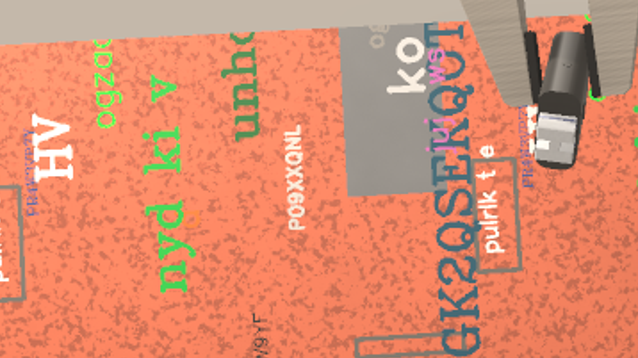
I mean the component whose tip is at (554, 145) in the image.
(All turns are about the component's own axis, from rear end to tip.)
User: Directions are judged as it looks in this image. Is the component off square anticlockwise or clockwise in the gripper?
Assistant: Clockwise
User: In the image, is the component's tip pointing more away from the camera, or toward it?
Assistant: Toward
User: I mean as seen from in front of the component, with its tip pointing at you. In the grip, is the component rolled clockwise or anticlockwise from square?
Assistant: Clockwise
